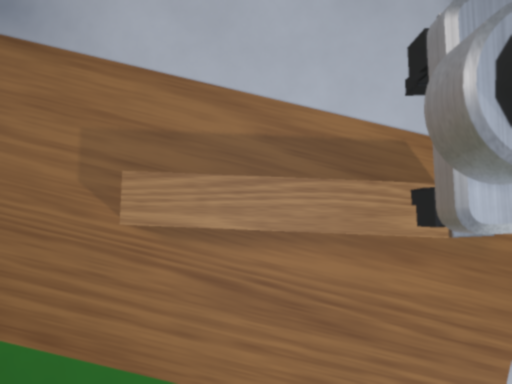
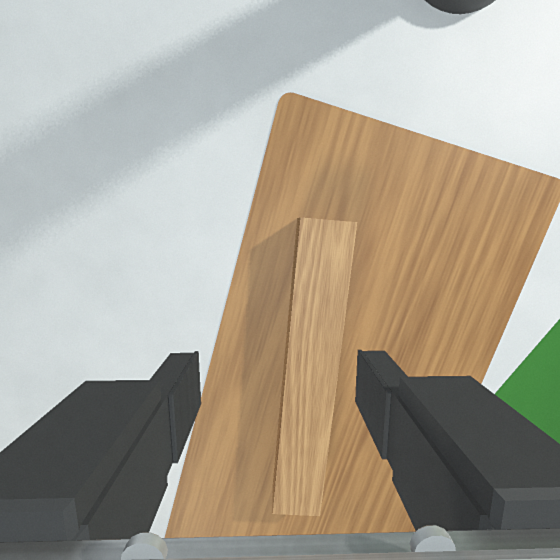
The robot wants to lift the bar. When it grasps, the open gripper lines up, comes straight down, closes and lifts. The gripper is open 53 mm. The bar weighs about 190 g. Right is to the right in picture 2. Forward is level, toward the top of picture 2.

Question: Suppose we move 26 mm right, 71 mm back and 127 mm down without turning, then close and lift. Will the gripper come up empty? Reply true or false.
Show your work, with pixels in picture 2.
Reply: Open fingertips: [274, 380] and [341, 379]
Their height above the table: 34 mm
Way in: clear.
Between the pads: nothing. They close 4 mm short of it.
Answer: true

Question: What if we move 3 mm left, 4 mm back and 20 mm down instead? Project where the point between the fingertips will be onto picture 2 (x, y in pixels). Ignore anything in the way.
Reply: [270, 361]

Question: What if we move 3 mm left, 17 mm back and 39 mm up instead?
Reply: [267, 530]

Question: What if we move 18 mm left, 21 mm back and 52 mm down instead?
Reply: [242, 365]

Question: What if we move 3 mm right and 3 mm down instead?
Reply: [286, 372]

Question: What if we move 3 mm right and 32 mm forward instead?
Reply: [286, 284]

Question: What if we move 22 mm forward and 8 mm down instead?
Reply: [278, 308]

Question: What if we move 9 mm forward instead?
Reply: [278, 352]
